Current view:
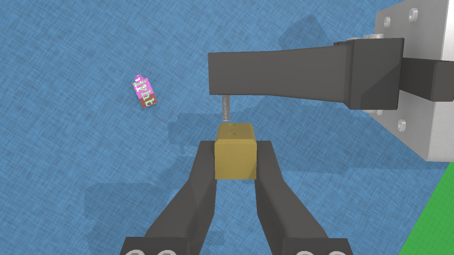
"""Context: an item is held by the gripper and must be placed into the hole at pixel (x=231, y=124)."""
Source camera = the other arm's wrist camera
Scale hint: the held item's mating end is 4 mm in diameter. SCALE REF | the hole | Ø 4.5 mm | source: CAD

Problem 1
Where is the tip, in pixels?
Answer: (226, 120)

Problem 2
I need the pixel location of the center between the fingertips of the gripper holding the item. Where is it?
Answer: (215, 72)

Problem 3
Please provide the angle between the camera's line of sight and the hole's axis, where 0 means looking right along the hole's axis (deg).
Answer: 77 deg

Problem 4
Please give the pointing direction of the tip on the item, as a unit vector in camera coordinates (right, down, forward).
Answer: [0.02, 0.97, 0.24]

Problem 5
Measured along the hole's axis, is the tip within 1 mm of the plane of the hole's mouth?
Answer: yes

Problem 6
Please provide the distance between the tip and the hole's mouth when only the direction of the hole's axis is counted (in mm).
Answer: 0 mm

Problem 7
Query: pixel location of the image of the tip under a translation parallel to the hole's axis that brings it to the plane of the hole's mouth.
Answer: (226, 120)

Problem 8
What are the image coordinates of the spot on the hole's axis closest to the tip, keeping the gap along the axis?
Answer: (231, 124)

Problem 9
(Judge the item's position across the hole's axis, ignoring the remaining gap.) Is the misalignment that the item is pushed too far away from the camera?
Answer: Yes

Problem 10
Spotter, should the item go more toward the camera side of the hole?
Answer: Yes

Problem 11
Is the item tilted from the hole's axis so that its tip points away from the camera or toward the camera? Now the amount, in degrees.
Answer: Can't tell exactly from this view: probably between 4 deg toward and 24 deg away. A closer look or another angle would help.
